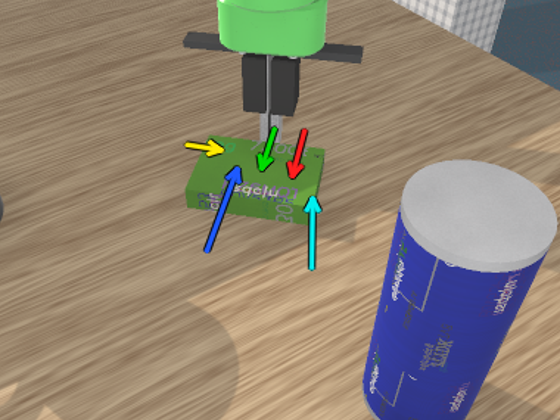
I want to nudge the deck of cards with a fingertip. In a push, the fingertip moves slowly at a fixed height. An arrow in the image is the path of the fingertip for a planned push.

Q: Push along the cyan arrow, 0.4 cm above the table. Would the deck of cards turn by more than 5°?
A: Yes
